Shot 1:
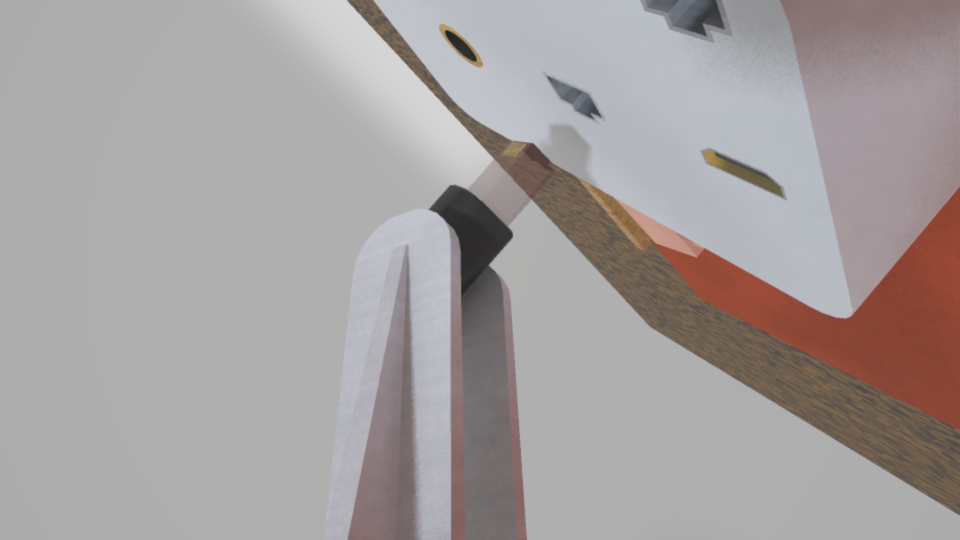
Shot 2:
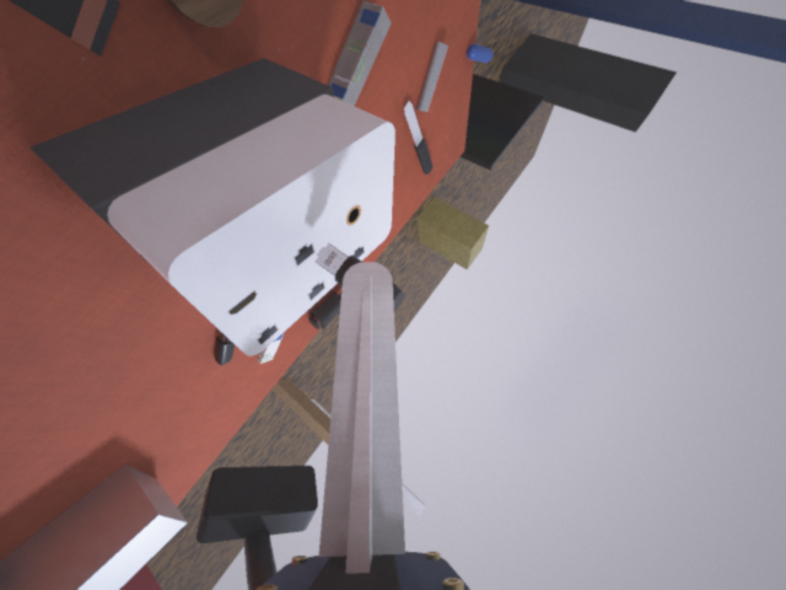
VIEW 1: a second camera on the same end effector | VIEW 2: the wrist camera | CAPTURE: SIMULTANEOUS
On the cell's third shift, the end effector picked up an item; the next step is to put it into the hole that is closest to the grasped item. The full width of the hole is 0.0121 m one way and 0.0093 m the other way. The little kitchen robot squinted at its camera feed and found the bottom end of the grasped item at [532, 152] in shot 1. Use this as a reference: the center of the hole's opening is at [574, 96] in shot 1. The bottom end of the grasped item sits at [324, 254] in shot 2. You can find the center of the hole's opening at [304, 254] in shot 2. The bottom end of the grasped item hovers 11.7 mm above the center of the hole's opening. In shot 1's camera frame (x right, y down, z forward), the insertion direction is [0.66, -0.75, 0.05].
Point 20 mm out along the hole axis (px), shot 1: [504, 175]
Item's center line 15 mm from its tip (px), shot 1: [483, 208]
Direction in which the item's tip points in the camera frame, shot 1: [0.66, -0.75, 0.05]
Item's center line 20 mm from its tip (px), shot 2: [353, 274]
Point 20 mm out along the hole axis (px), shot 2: [331, 274]
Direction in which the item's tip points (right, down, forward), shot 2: [-0.78, -0.53, 0.33]
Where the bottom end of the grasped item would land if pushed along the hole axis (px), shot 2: [308, 243]
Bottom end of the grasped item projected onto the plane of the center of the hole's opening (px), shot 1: [571, 108]
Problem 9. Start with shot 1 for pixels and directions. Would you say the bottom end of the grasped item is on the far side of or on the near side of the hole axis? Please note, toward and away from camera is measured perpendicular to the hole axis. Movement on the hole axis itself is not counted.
Far side
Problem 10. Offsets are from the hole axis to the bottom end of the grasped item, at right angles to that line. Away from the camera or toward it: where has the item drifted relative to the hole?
Away from it
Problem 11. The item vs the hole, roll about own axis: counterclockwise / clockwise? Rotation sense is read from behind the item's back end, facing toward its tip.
Counterclockwise
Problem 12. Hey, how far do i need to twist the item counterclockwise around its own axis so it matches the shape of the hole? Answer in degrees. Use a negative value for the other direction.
-26
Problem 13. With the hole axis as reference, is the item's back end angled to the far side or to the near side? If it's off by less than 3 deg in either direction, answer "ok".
ok
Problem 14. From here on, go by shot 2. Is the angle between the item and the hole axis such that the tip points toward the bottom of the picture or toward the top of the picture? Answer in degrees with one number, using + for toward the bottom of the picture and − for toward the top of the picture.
0
